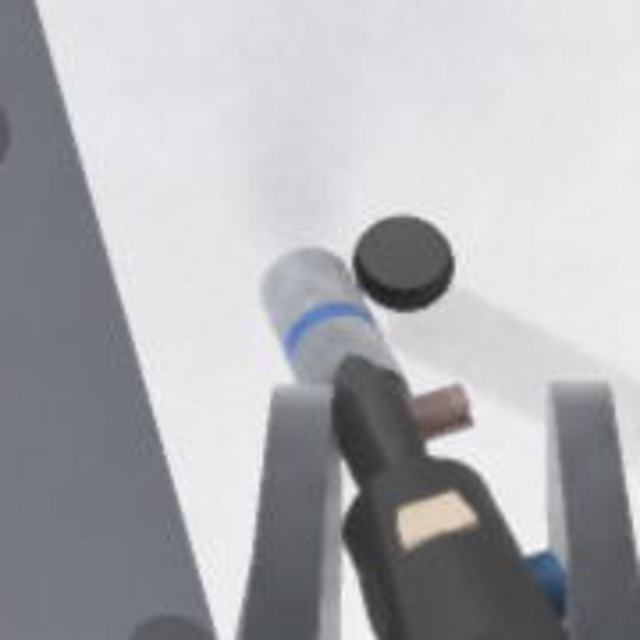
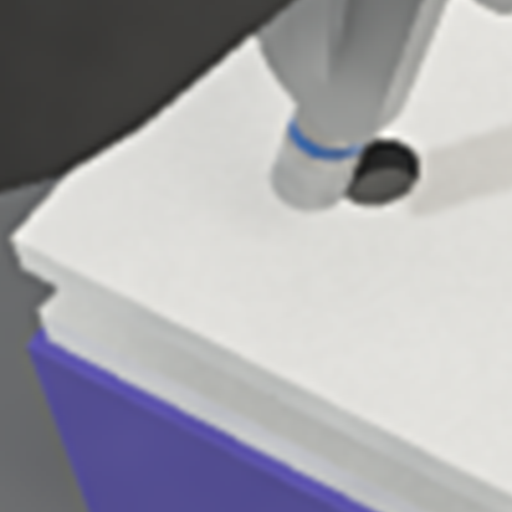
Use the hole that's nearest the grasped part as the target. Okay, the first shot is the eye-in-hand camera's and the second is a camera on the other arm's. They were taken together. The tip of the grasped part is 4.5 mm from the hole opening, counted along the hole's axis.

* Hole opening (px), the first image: (403, 264)
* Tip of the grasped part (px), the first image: (304, 286)
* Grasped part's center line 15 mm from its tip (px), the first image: (379, 439)
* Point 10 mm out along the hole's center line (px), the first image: (401, 324)
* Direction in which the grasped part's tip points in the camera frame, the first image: [-0.37, -0.63, 0.68]
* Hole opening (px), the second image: (377, 171)
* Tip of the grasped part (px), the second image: (307, 183)
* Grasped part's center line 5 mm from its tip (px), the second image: (324, 138)
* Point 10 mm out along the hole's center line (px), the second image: (357, 87)
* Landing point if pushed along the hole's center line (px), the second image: (317, 221)
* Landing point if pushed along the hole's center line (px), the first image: (309, 260)

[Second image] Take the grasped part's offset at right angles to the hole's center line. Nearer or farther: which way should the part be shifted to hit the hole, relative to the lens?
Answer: Farther

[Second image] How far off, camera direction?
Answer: 2.7 mm too close to the camera.

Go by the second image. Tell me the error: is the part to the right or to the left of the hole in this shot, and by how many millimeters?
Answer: To the left, 4.8 millimeters

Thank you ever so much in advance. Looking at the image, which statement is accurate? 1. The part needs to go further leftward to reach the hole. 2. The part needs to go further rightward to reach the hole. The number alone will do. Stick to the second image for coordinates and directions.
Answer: 2

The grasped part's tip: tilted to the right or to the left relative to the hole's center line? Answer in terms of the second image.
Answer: Left
